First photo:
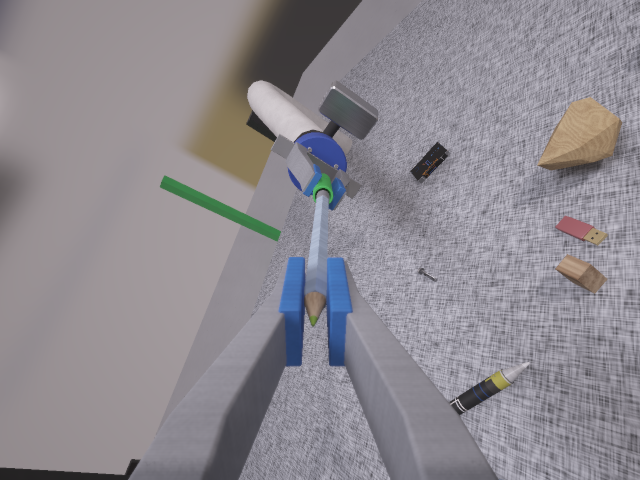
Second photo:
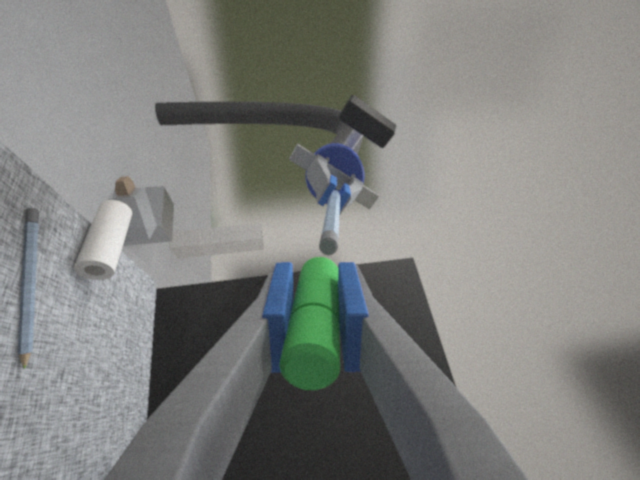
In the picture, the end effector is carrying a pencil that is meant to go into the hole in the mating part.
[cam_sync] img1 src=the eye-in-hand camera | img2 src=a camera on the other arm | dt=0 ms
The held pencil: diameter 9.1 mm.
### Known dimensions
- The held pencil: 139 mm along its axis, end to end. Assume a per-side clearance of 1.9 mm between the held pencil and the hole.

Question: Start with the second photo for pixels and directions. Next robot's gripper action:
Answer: Swing the pencil's back end 3° toward the viewer, pivoting on its leading end. Shift the pencil 2.7 mm to the left and 4.3 mm away from the viewer. Then guide it straight in.
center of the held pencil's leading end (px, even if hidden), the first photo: x=323, y=195
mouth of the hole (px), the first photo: x=323, y=196
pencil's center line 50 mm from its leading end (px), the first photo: x=321, y=221
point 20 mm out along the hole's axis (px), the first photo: x=323, y=203
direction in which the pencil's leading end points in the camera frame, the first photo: [0.03, -0.42, 0.91]
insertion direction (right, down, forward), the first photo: [-0.01, -0.39, 0.92]
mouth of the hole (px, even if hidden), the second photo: x=319, y=273
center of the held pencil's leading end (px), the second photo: x=328, y=247
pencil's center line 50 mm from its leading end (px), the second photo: x=331, y=218
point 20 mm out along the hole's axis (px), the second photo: x=322, y=253
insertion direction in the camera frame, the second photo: [-0.05, 0.38, -0.92]
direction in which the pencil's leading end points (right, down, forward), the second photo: [-0.07, 0.33, -0.94]
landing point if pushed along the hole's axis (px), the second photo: x=327, y=265
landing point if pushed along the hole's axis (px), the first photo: x=322, y=189
